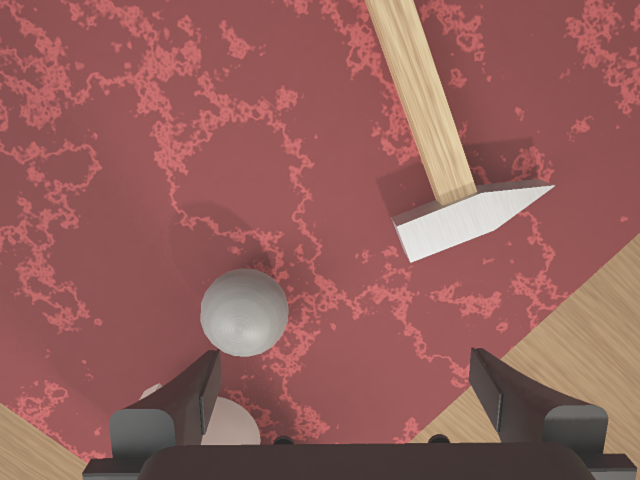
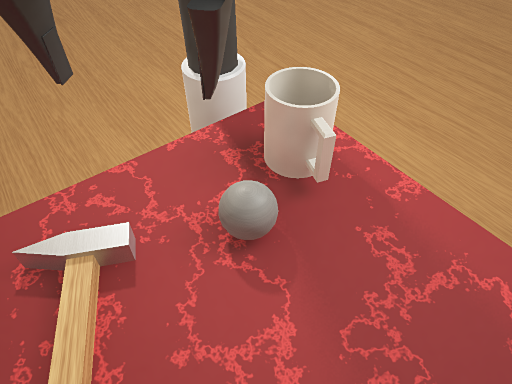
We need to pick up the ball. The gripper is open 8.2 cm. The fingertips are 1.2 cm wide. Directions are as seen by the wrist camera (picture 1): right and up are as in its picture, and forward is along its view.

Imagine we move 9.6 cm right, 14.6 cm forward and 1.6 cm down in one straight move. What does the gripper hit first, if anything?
Nothing
